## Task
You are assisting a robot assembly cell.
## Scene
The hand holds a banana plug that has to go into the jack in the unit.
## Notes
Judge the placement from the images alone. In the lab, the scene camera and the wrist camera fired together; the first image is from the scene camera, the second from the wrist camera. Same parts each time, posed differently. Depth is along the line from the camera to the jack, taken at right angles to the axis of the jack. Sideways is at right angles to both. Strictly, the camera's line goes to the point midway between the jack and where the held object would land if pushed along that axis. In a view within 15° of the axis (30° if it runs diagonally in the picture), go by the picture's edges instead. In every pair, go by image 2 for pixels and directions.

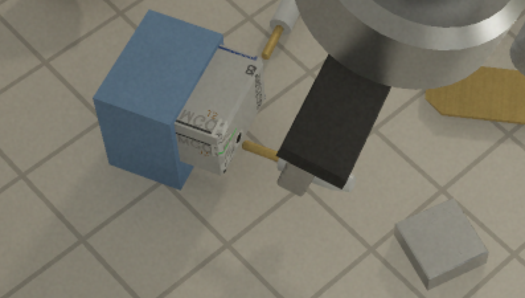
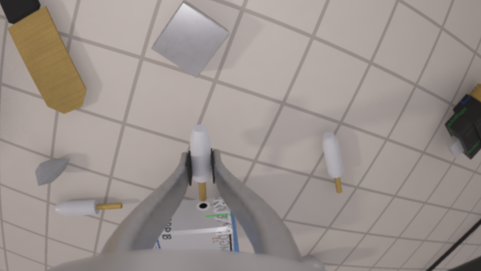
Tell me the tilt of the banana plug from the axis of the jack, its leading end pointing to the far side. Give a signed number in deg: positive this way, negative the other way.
6
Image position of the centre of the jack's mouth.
[203, 205]

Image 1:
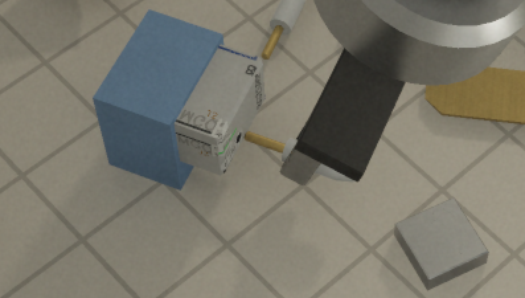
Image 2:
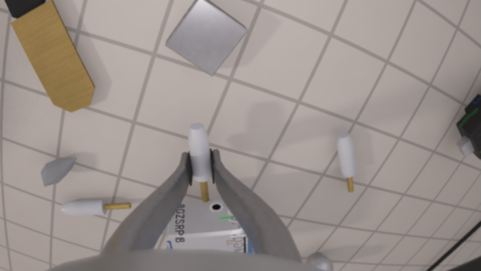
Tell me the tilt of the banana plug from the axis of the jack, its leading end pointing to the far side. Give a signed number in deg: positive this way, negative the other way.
0
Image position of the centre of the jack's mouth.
[216, 207]

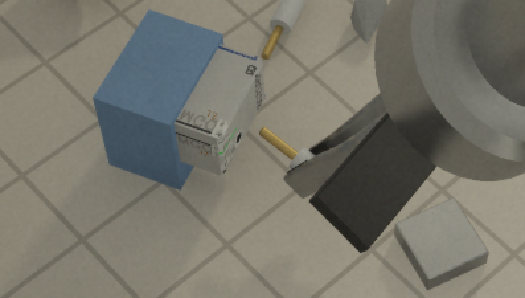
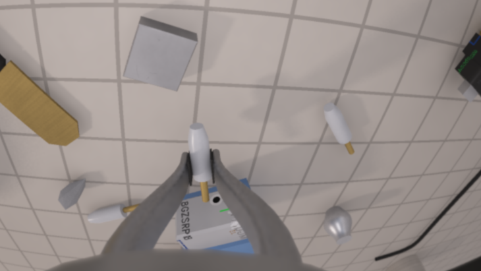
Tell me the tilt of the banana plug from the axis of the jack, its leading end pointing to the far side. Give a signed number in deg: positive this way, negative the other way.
-6
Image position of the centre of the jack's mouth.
[216, 199]
